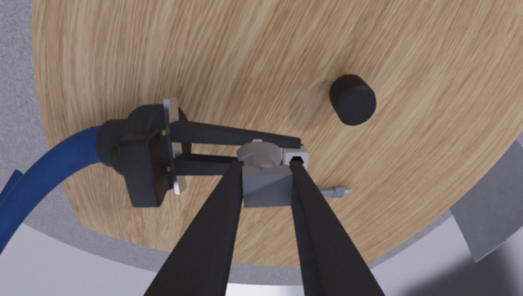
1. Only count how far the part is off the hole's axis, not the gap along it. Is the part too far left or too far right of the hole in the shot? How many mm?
Left, 24.8 mm
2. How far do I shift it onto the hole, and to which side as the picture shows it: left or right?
24.8 mm to the right
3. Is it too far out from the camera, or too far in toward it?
Too far in toward the camera, 19.9 mm.
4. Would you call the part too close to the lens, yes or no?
Yes
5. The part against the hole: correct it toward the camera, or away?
away
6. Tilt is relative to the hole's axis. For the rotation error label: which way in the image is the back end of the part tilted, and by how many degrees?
Right, 4°
